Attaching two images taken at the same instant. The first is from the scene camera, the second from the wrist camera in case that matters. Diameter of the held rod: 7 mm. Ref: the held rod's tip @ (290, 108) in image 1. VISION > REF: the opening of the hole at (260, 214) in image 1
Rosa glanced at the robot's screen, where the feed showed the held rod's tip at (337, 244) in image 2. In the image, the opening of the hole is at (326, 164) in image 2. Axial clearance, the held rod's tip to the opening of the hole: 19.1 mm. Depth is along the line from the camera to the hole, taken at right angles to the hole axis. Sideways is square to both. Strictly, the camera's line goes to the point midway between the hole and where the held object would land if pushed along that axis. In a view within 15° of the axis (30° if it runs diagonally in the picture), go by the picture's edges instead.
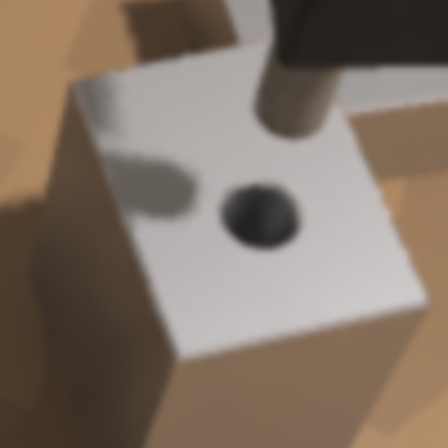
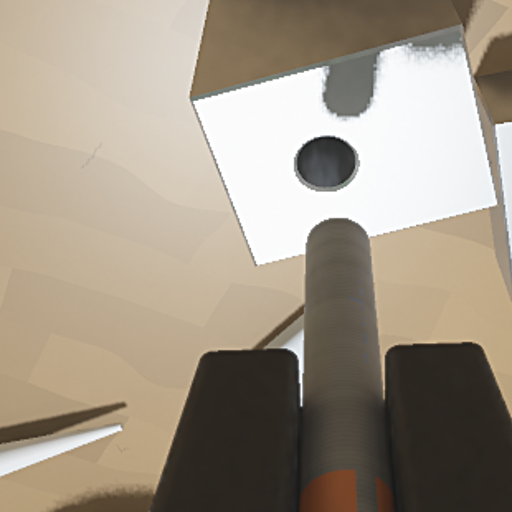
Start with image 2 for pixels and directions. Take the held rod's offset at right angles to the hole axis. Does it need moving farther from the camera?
Yes.
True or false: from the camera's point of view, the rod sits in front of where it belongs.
True
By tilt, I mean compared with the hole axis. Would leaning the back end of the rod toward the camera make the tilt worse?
Yes
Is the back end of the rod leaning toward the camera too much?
Yes
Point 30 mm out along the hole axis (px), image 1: (326, 45)
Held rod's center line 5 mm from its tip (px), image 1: (299, 80)
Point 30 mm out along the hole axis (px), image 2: (339, 316)
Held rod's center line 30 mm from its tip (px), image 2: (344, 450)
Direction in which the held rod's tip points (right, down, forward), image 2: [-0.02, -0.45, 0.89]
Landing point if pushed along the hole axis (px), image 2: (329, 158)
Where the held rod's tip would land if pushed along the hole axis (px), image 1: (251, 210)
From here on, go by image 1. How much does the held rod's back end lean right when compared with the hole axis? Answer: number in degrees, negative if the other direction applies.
-1
